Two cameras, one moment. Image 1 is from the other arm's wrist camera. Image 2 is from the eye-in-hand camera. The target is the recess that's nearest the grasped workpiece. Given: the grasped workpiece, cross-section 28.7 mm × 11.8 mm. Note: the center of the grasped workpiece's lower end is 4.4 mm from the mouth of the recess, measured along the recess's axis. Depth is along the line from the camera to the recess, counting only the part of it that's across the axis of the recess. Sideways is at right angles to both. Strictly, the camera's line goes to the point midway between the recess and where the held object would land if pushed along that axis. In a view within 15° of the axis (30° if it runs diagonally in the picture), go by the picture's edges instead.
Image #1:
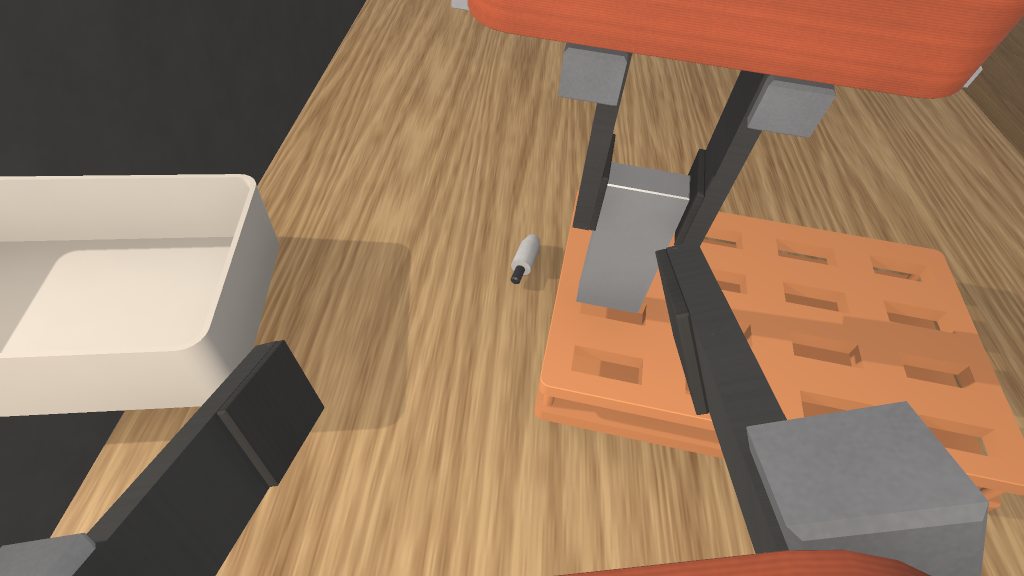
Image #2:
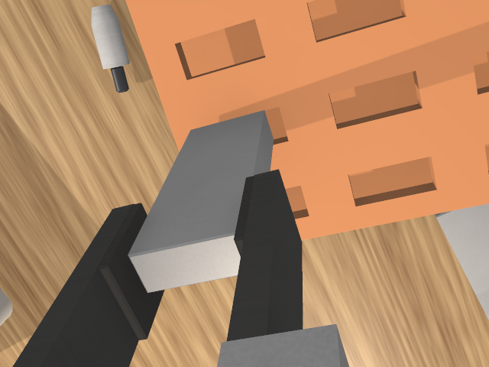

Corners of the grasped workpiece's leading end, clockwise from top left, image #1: (580, 282), (638, 293), (636, 313), (577, 301)

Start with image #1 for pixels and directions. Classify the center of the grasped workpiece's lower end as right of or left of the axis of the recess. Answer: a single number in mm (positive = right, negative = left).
-4.0
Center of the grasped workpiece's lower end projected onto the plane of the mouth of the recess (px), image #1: (606, 303)

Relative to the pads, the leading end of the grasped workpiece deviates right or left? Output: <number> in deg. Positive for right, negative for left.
0
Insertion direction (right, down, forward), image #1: [-0.06, 0.64, 0.76]
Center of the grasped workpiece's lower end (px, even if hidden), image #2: (232, 134)
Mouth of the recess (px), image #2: (245, 134)
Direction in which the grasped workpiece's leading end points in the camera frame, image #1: [-0.04, 0.54, 0.84]

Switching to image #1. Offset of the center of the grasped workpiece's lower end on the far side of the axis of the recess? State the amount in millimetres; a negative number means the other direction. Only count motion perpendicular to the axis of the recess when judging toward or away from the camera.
1.7
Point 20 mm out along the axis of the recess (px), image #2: (236, 150)
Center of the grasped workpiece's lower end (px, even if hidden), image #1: (607, 297)
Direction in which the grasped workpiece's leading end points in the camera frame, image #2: [0.10, -0.48, 0.87]
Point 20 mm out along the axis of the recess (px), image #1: (622, 280)
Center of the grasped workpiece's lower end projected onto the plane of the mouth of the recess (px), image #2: (234, 130)

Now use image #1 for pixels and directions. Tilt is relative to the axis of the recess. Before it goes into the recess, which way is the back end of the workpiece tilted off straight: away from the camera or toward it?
The back end is tilted 7° toward the camera.

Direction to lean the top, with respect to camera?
Away from the camera.
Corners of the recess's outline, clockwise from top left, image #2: (202, 127), (279, 106), (288, 141), (213, 159)
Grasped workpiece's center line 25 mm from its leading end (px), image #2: (223, 163)
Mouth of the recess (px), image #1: (613, 308)
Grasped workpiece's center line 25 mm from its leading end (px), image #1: (618, 266)

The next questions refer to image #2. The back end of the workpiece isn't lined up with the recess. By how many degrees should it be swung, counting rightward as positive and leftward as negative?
-6°
